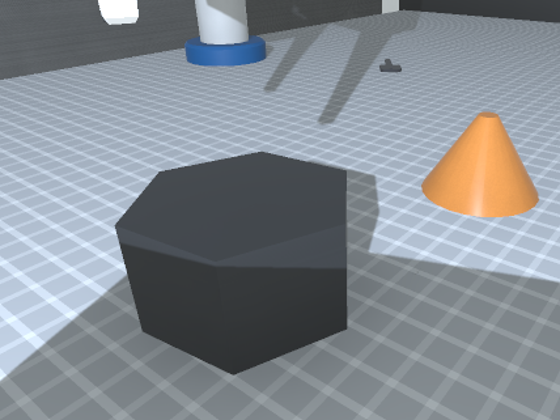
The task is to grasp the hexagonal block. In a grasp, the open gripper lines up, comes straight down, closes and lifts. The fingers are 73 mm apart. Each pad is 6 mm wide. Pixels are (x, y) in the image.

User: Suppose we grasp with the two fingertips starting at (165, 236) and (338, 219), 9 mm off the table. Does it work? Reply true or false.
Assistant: false
